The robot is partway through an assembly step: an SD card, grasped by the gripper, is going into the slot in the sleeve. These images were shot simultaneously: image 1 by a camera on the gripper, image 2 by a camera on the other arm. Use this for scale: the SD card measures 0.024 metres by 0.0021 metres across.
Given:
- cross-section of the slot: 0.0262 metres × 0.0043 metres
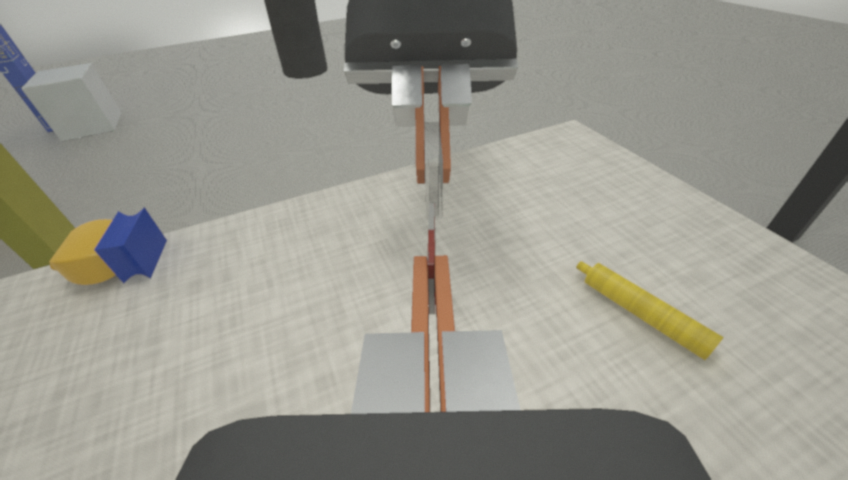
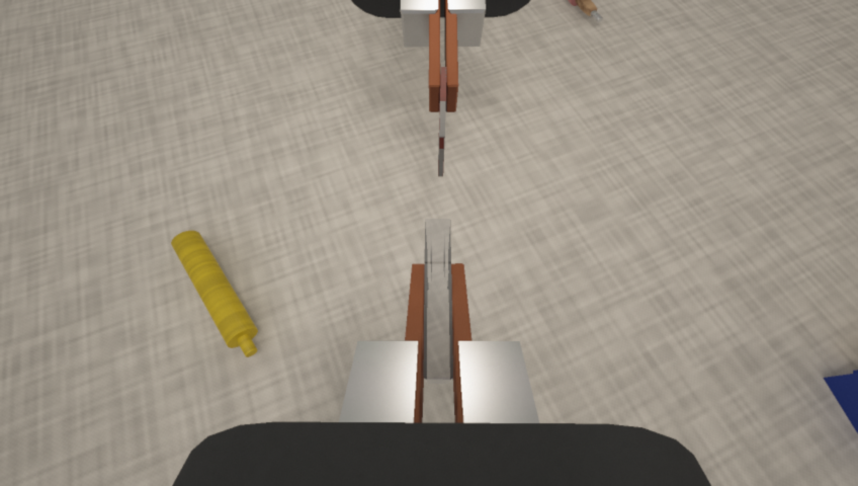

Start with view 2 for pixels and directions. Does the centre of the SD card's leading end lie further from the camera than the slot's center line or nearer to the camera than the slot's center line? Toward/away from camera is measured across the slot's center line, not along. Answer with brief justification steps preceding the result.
View 2: leading end at (441,158), slot at (437,237)
View 1: leading end at (432,228), slot at (434,192)
Let g be the gap along the axis, d the offset away from view 2's camera, and s the offset to the right in view 2
s ≈ 1.4 mm
In view 2 it looks 28.8 mm out along the axis: 0.92 g - 0.39 d = 28.8
In view 1 it looks 13.9 mm out along the axis: 0.52 g + 0.85 d - 0.04 s = 13.9
Solving: g = 30.4 mm, d = -2.2 mm
=> nearer

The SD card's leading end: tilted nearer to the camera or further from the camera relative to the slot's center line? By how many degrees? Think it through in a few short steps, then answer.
Leading end at (441,158)
30 mm back along its center line: (443,95)
If it were straight, that would be at (440,93)
The difference has a component of 1.5 px further from the camera
At about 1.87 px/mm, that's 1.5 / 1.87 = 0.8 mm
Its back end leans asin(0.8 / 30) = 2° that way, so its leading end points nearer to the camera
=> 2 degrees nearer

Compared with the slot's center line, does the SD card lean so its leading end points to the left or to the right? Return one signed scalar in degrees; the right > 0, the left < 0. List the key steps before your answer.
Leading end at (441,158)
30 mm back along its center line: (443,95)
If it were straight, that would be at (440,93)
The difference has a component of 2.5 px to the right
At about 2.55 px/mm, that's 2.5 / 2.55 = 1.0 mm
Its back end leans asin(1.0 / 30) = 2° that way, so its leading end points to the left
=> -2

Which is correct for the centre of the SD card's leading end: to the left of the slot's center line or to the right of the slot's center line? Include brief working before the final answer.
Leading end at (441,158), slot at (437,237)
Gap along the axis ≈ 30.3 mm
Pushed straight in, it lands at (441,235)
Its miss has a component of 4.1 px to the right
Scale that way ≈ 2.98 px/mm
Offset = 4.1 / 2.98 = 1.4 mm
=> right
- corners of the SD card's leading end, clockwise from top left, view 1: (429,203), (434,203), (435,252), (430,252)
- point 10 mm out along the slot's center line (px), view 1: (434,204)
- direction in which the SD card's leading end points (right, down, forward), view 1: [0.03, -0.64, 0.76]
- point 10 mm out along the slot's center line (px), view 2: (437,211)
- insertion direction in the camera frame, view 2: [0.00, 0.93, -0.38]
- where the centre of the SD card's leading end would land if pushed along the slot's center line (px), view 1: (431,188)

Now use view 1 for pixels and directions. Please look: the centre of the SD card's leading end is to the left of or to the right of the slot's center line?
left

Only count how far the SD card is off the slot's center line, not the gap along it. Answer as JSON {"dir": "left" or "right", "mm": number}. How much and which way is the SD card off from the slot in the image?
{"dir": "left", "mm": 1.3}
